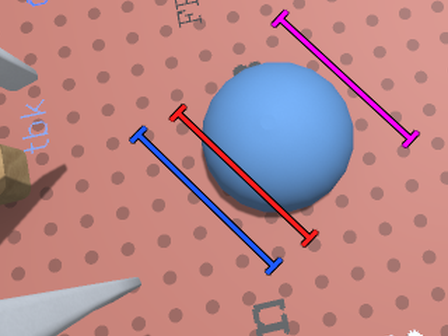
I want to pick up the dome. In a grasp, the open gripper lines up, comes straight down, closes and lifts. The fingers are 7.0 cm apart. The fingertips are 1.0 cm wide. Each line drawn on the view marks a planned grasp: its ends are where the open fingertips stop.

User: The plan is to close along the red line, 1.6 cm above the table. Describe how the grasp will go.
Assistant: It slips out of the fingers as they lift.
